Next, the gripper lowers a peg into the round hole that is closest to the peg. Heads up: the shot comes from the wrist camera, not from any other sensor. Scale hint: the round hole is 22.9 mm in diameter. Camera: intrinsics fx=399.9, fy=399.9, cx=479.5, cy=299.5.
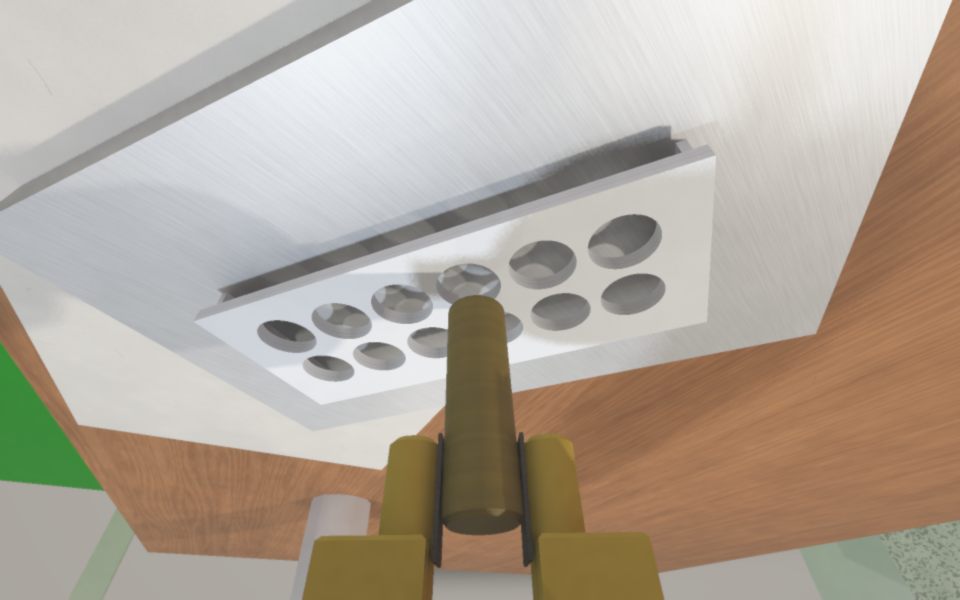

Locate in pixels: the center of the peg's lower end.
(476, 311)

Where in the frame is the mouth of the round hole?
(468, 286)

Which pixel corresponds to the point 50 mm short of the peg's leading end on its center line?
(480, 459)

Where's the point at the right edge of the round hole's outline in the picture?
(500, 287)

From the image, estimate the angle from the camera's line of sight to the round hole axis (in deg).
47°

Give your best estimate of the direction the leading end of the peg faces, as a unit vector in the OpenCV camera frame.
[-0.03, -0.73, 0.68]

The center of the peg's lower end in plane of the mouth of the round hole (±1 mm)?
no

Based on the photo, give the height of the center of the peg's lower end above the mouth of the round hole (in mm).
10.0 mm

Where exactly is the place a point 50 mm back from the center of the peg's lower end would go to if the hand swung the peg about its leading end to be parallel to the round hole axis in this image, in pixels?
(477, 461)

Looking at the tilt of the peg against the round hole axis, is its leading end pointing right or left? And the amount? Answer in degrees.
left, 1°

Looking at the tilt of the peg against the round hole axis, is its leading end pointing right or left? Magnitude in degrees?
left, 1°

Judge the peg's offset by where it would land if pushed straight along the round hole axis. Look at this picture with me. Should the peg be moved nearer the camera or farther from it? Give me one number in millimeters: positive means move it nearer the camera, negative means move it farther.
+1.7 mm

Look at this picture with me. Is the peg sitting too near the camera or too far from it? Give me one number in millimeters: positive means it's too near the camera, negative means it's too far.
-1.7 mm

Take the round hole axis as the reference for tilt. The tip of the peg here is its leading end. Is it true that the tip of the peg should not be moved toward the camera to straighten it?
No

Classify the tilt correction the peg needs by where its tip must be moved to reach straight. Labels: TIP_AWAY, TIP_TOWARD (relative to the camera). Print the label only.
TIP_TOWARD

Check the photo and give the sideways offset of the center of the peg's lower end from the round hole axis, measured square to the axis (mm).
3.2 mm
